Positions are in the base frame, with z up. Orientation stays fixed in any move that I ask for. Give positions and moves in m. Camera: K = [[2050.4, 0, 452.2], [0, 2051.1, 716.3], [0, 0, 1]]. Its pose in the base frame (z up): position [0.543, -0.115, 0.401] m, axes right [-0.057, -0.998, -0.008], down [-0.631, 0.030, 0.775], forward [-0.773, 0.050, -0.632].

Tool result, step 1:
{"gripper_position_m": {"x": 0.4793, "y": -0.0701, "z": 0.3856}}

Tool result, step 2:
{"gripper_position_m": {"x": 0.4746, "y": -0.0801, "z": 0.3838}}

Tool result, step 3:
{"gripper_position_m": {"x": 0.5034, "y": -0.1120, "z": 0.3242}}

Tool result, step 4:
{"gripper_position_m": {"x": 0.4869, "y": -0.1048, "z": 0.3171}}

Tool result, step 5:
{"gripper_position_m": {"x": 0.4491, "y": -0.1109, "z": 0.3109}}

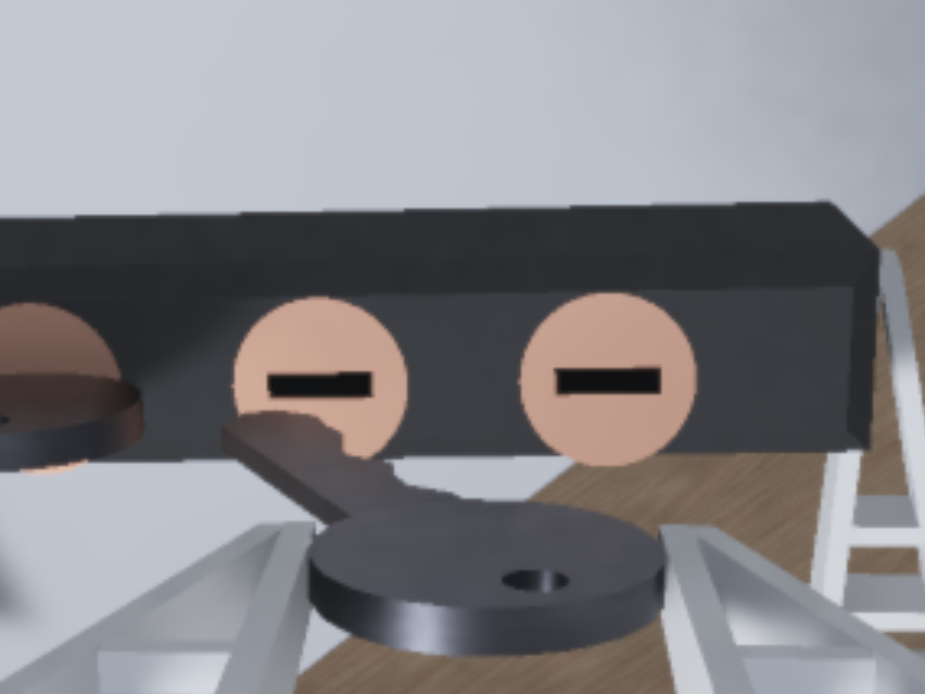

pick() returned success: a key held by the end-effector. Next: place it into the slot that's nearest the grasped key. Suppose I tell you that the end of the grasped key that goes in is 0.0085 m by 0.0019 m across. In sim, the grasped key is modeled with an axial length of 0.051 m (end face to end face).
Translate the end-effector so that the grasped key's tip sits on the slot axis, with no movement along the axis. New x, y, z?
{"x": 0.4490, "y": -0.1143, "z": 0.3109}

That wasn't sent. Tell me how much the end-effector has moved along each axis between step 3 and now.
{"x": -0.0543, "y": 0.0011, "z": -0.0133}

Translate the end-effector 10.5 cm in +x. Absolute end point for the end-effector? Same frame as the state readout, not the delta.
{"x": 0.5541, "y": -0.1109, "z": 0.3109}
